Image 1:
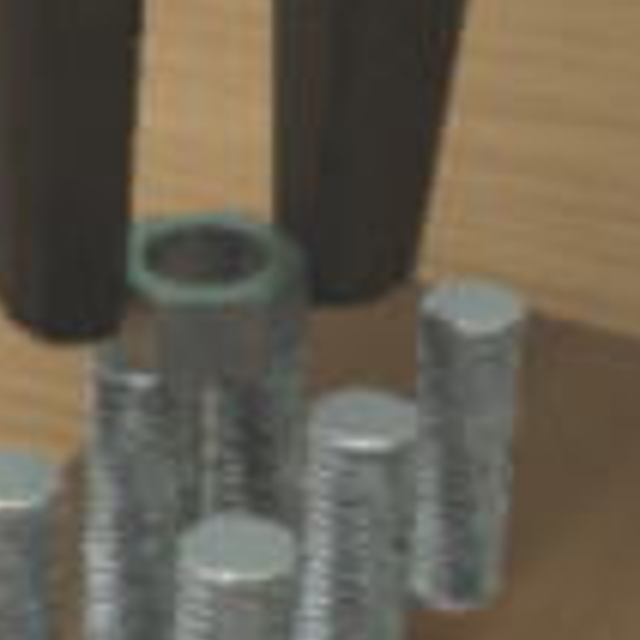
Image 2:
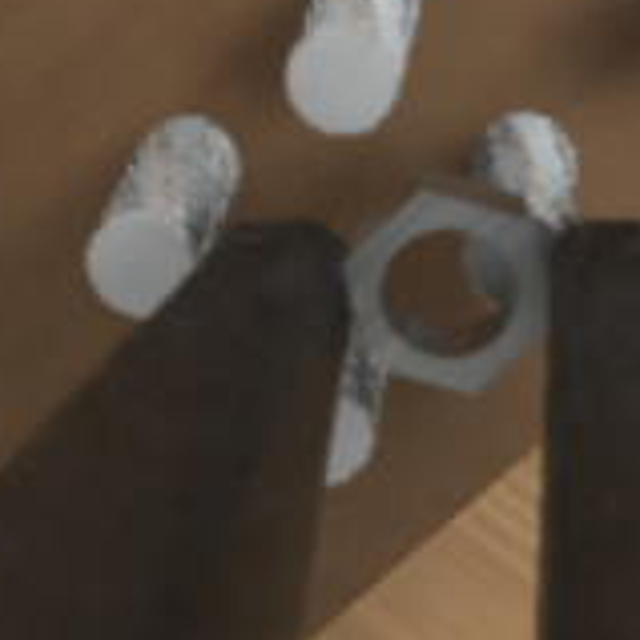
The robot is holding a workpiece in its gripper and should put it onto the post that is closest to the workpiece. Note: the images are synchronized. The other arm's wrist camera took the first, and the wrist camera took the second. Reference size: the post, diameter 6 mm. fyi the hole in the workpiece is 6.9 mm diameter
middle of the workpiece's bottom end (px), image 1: (204, 338)
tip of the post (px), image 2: (518, 261)
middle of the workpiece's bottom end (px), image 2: (449, 264)
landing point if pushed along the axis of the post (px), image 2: (450, 262)

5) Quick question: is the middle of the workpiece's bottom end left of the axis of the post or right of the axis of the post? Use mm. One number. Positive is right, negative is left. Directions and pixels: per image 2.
-3.5

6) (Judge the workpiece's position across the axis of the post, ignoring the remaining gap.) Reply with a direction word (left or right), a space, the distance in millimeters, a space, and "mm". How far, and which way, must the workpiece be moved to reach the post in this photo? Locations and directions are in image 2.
right 3.5 mm
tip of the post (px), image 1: (142, 353)
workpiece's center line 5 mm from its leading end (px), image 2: (448, 293)
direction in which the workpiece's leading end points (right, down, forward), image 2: [-0.03, -0.32, 0.95]
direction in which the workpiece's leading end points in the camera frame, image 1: [0.04, 0.82, 0.57]
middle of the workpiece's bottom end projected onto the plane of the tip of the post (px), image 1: (204, 344)
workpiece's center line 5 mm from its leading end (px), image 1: (205, 257)
